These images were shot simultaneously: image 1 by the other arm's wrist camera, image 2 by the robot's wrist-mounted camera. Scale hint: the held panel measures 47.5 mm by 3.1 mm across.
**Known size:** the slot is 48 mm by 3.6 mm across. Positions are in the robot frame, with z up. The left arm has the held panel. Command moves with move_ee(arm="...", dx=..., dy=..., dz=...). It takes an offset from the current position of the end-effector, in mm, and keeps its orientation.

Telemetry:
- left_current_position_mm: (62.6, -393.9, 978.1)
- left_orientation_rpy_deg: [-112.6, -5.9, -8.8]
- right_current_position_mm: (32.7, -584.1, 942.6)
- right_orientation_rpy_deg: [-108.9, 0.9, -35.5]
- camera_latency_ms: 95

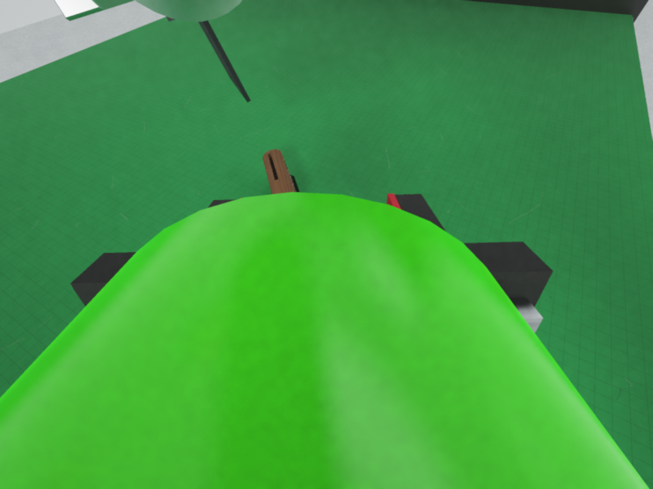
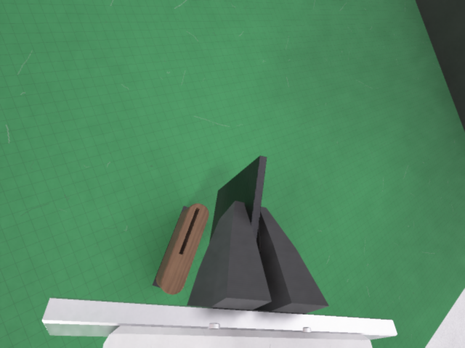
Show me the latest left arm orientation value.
[-112.6, -5.9, -8.8]
